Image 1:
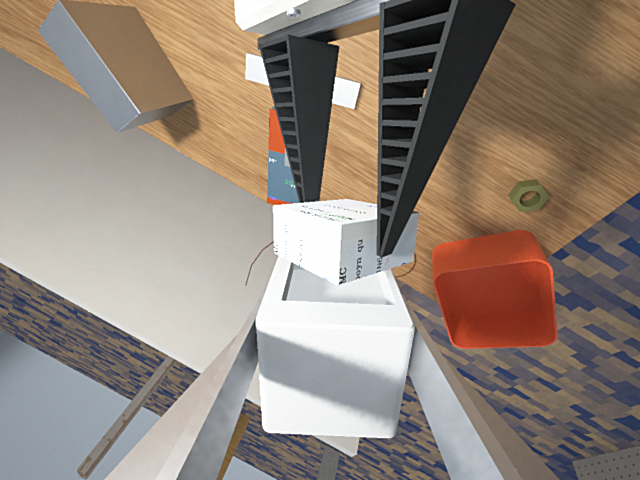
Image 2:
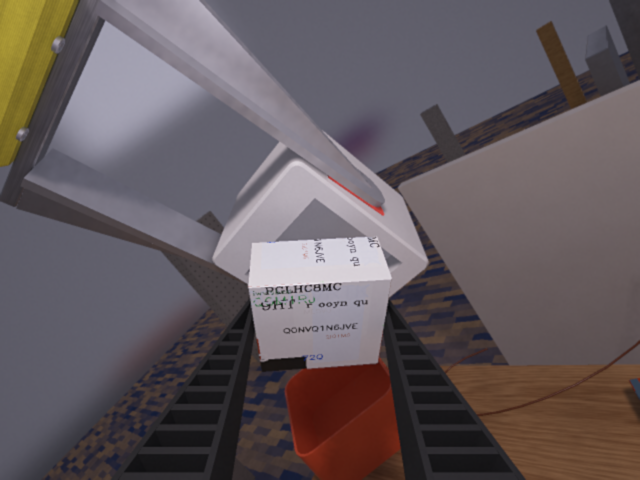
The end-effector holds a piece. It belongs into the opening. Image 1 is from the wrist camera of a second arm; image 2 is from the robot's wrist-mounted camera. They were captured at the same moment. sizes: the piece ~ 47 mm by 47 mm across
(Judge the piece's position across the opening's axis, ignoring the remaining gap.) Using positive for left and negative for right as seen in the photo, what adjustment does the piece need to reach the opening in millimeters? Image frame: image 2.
-3.0 mm
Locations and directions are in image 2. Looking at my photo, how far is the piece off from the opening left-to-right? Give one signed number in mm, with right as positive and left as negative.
-3.0 mm
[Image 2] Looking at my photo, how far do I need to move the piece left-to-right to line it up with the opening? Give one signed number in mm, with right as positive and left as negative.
+3.0 mm
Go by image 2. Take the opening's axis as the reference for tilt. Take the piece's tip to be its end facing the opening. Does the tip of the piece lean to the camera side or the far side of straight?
It leans to the camera side, by 4.0°.
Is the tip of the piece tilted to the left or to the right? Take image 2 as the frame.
The tip is tilted to the left.
